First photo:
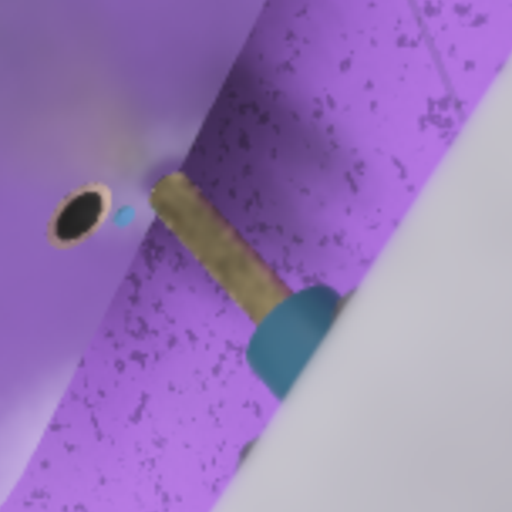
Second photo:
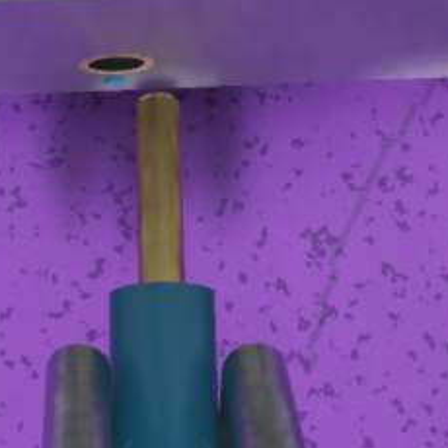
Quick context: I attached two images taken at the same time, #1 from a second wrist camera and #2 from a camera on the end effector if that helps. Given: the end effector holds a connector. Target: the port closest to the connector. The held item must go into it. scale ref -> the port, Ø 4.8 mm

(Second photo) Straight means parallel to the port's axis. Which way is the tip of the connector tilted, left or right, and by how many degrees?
Right, 2 degrees
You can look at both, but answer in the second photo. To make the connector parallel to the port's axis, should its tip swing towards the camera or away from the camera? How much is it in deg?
Towards, 9 degrees
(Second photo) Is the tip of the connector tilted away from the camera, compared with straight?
Yes
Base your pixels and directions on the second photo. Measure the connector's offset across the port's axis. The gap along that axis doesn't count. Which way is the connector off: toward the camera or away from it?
Away from the camera, 6.8 mm.
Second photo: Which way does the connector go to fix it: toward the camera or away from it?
Toward the camera, 6.8 mm.
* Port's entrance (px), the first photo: [79, 216]
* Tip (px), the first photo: [165, 188]
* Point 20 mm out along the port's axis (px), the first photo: [253, 373]
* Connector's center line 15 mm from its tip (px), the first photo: [271, 305]
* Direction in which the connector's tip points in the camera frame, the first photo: [-0.64, -0.68, 0.36]
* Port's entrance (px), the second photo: [116, 64]
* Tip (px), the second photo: [157, 98]
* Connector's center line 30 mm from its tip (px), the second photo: [165, 435]
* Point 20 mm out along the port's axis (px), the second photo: [126, 300]
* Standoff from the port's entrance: 1.6 mm
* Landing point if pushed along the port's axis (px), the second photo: [156, 81]
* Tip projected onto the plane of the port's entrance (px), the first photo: [152, 177]
